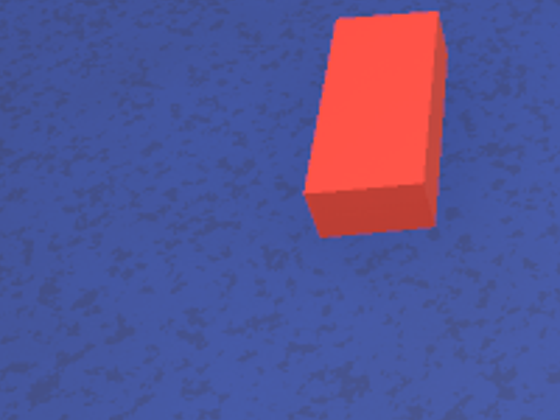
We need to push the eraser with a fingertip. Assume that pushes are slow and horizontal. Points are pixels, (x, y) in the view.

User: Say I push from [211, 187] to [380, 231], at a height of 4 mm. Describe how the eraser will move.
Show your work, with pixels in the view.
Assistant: In the view, it goes mostly right.
The center of mass is at [382, 117]. Projected to the push's height, it's at [384, 123].
The push's line passes below the center of mass.
Pushing right, below the center of mass, turns it counterclockwise.
Answer: It slides, and turns counterclockwise by about 25° (seen from above).
